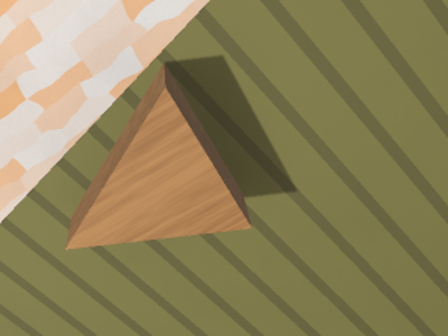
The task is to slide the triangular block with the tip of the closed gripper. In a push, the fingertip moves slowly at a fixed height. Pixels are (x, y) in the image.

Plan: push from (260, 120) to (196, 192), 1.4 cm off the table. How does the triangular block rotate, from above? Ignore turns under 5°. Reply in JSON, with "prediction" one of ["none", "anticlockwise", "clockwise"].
{"prediction": "clockwise"}
